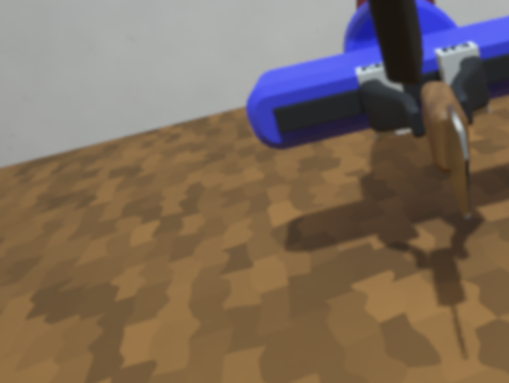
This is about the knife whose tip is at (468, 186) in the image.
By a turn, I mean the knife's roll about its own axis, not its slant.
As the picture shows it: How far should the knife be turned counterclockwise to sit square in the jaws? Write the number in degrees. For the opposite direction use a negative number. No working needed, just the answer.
10.3
